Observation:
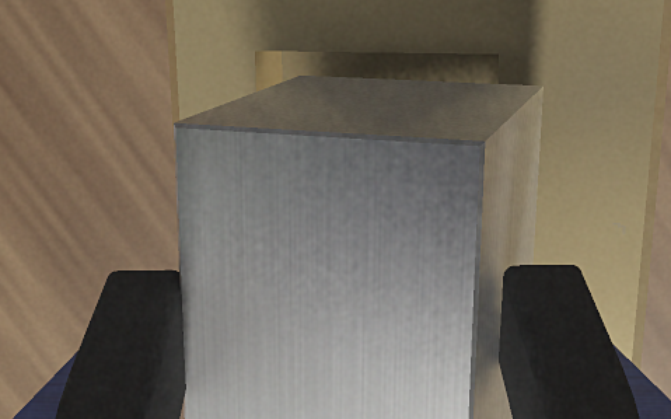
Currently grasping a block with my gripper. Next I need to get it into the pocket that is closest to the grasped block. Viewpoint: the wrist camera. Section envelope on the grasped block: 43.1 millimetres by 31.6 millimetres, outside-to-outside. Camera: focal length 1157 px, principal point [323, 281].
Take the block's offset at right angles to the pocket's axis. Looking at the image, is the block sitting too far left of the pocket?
No

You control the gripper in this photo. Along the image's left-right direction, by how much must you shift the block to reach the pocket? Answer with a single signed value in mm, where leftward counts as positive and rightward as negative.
+7 mm

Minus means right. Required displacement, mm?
7 mm

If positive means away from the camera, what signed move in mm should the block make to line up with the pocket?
+2 mm

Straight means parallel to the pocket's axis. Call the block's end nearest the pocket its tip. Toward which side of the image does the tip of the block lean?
Right

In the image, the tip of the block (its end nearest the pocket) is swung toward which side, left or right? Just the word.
right

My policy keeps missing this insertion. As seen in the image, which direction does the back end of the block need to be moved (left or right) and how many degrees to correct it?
Right, 10 degrees
